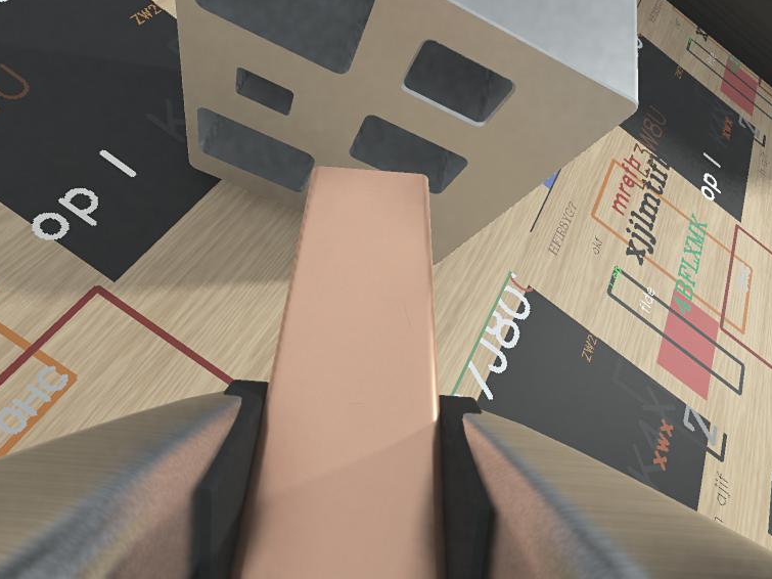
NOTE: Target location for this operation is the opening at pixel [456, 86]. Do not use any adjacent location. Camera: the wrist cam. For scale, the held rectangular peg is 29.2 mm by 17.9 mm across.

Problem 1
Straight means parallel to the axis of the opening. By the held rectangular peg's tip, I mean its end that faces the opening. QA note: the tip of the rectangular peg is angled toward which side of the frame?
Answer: Left
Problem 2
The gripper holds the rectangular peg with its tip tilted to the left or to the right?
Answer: The tip is tilted to the left.
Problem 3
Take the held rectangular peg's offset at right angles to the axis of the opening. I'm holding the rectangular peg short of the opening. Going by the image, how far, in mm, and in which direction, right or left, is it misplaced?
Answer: 15.5 mm, left
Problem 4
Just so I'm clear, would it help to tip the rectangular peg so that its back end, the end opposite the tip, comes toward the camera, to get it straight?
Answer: No
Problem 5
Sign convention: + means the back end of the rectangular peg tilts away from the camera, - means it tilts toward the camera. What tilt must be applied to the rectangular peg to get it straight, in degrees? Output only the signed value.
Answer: +13
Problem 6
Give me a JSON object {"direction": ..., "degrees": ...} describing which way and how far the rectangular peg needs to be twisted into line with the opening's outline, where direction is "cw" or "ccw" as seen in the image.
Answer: {"direction": "cw", "degrees": 18}
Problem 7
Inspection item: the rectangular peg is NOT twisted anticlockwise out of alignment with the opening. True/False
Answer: False
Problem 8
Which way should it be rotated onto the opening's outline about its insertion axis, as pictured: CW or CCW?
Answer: CW
